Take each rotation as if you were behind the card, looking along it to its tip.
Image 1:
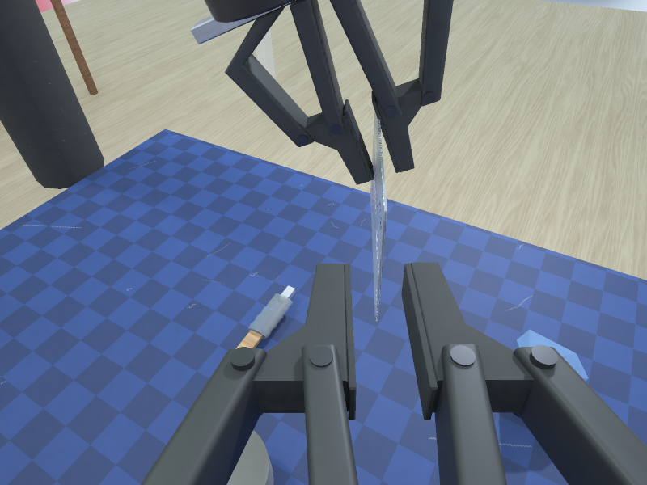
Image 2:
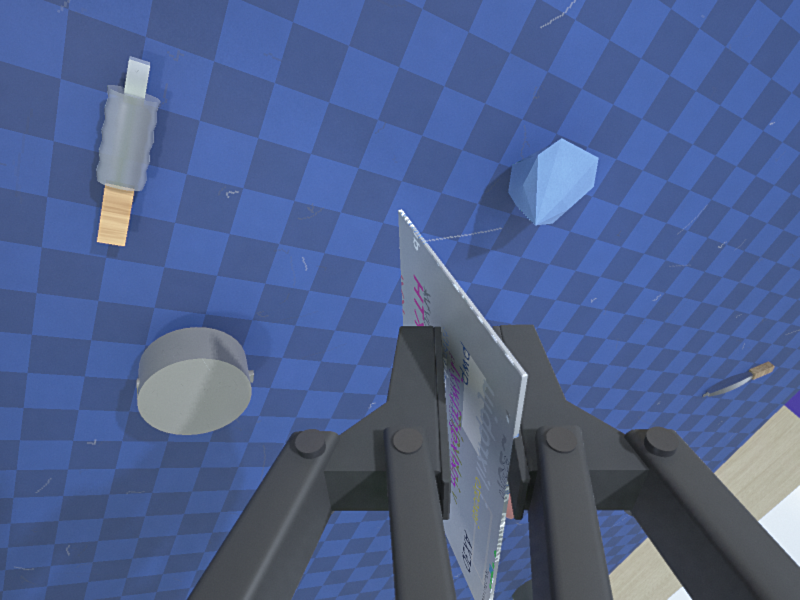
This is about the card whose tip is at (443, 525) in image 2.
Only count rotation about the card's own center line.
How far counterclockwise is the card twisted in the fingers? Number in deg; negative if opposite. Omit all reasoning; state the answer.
20
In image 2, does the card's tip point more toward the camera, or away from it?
Away
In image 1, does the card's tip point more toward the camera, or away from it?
Toward
